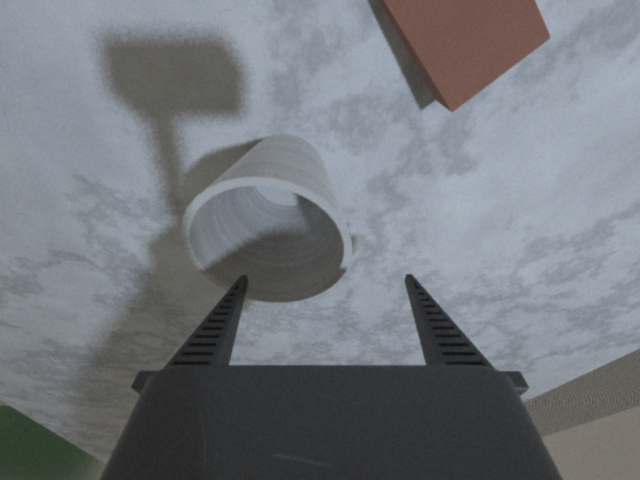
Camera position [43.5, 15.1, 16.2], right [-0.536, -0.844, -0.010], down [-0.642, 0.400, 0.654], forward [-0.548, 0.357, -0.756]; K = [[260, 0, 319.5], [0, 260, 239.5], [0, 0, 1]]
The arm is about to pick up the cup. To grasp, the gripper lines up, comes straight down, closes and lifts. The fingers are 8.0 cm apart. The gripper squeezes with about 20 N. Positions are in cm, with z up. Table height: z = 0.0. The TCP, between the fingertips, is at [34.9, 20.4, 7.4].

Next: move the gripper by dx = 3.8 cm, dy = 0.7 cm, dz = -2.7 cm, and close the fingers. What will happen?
It's held firmly, and lifts cleanly.

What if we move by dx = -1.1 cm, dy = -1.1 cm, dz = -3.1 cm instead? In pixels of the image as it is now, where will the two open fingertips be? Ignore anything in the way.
[284, 243] and [417, 241]

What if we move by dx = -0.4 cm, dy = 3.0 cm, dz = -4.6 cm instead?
[233, 245] and [349, 244]
